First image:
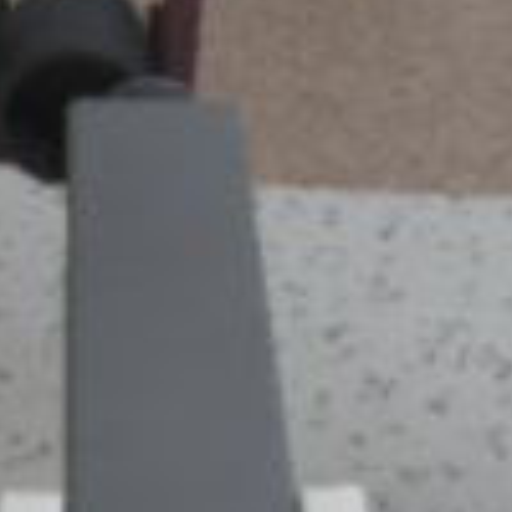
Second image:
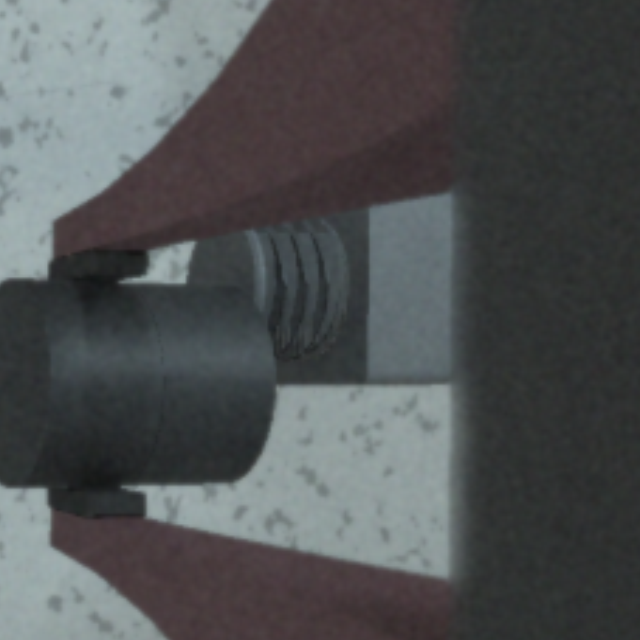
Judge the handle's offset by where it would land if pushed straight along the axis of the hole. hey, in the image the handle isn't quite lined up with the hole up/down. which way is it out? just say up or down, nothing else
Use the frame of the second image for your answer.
up
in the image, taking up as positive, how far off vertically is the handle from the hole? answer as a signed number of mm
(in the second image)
+10 mm
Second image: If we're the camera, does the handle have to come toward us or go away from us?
toward us
